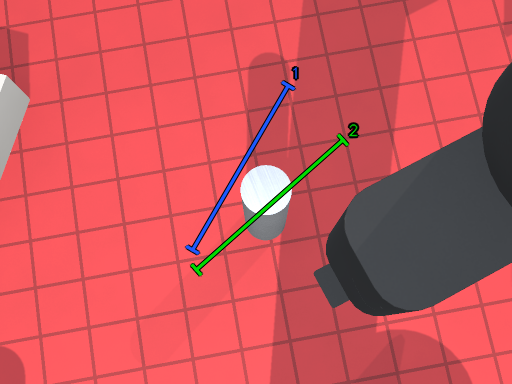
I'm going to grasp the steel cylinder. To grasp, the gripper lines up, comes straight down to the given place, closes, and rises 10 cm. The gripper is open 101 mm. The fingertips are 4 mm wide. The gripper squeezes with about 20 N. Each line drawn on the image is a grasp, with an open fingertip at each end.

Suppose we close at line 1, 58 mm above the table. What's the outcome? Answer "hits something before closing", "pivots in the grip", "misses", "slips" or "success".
misses
